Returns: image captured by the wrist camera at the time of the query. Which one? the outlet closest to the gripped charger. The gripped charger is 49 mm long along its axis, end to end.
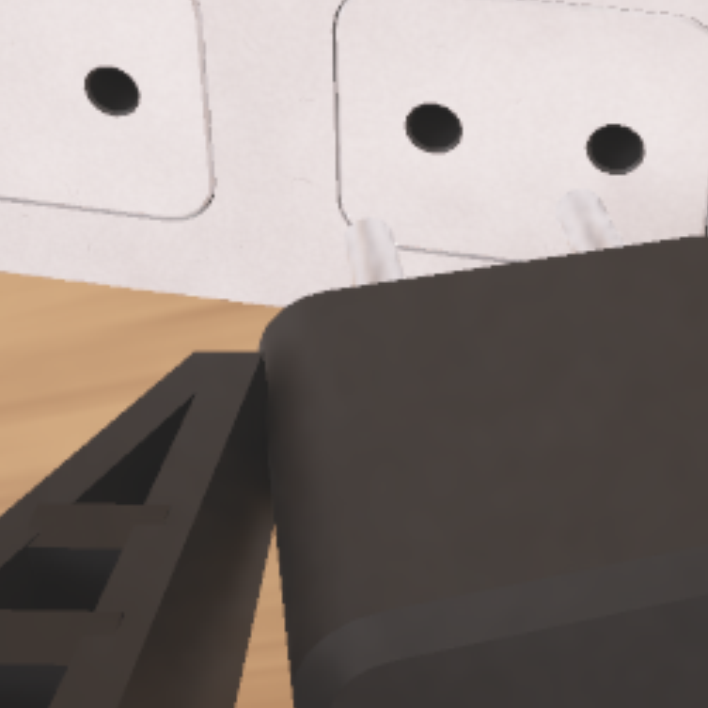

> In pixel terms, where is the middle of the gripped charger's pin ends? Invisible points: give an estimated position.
[474, 220]
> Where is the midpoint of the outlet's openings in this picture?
[524, 139]
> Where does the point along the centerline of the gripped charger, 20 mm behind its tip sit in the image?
[525, 362]
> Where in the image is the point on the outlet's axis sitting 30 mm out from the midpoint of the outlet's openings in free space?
[471, 321]
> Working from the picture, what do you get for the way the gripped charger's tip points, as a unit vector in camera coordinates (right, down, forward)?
[-0.25, -0.48, 0.84]
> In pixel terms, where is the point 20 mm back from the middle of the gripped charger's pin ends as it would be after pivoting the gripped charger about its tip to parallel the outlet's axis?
[427, 367]
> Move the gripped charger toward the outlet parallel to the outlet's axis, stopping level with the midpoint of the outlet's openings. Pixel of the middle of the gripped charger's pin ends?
[509, 107]
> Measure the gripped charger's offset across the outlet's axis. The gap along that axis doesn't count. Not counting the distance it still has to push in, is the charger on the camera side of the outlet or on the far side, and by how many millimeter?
On the camera side, 3 mm.
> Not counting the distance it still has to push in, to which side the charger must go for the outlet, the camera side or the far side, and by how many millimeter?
To the far side, 3 mm.
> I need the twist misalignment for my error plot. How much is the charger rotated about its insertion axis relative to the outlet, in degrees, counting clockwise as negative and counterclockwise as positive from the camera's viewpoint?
3°
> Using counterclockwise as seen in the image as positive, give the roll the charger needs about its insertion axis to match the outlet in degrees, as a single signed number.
-3
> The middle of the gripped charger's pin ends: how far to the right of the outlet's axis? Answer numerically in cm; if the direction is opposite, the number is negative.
-0.2
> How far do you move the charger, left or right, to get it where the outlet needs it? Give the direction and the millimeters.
2 mm right
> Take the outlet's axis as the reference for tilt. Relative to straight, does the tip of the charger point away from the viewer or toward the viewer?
away
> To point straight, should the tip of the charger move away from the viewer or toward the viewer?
toward
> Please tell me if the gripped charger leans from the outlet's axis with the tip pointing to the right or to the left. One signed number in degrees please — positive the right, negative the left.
-21
